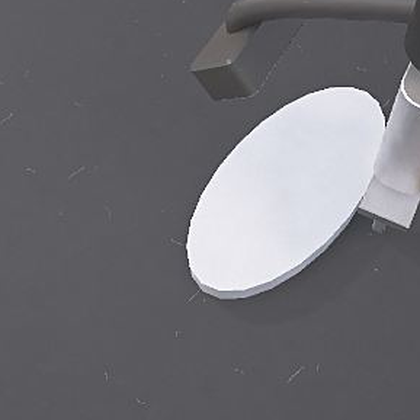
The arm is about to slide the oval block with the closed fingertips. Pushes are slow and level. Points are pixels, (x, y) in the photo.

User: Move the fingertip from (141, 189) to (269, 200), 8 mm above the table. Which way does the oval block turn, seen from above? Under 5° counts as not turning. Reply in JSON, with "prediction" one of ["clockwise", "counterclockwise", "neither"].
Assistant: {"prediction": "counterclockwise"}
